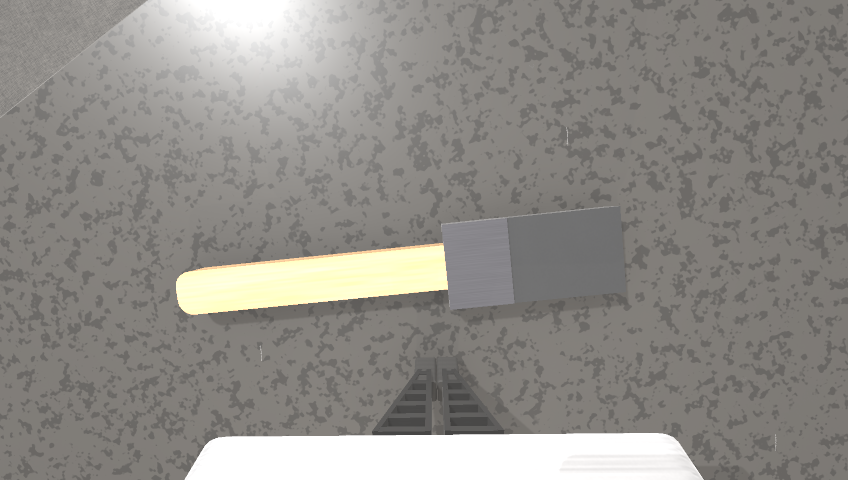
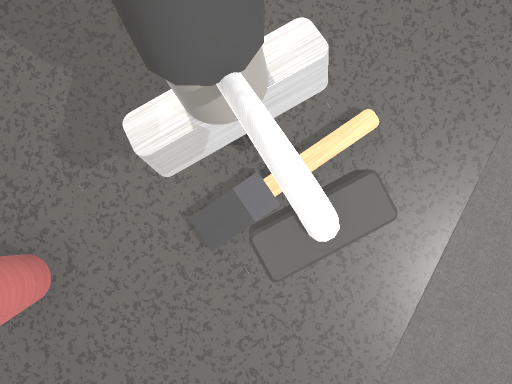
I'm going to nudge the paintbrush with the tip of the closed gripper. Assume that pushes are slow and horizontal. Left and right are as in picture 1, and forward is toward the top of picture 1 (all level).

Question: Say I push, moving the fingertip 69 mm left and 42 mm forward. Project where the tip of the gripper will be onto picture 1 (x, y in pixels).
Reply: (276, 269)

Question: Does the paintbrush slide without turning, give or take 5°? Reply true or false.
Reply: false
